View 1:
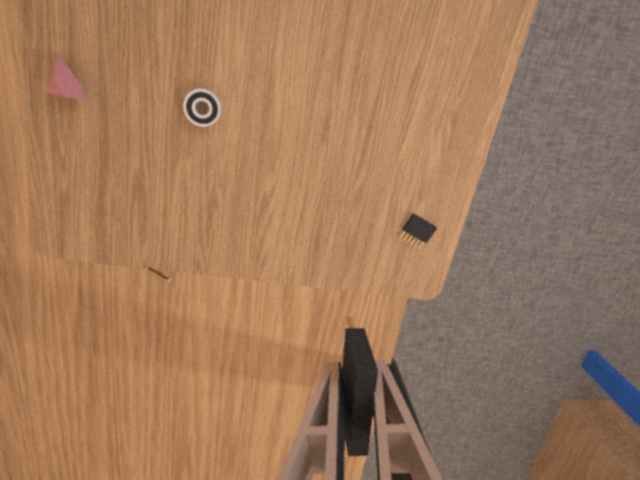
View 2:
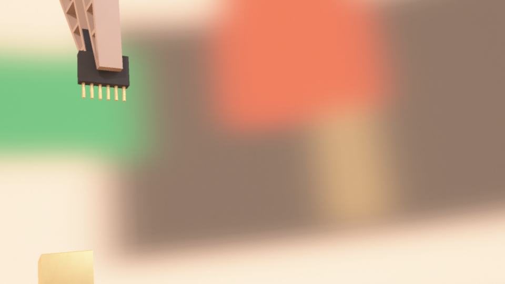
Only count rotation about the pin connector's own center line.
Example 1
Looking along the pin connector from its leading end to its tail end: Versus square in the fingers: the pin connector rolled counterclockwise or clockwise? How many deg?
9° counterclockwise
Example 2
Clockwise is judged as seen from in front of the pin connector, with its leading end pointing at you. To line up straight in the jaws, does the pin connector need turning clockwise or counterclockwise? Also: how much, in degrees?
9° clockwise
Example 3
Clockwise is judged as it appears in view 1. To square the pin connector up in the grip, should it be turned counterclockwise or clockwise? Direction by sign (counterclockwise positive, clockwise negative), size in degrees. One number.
9
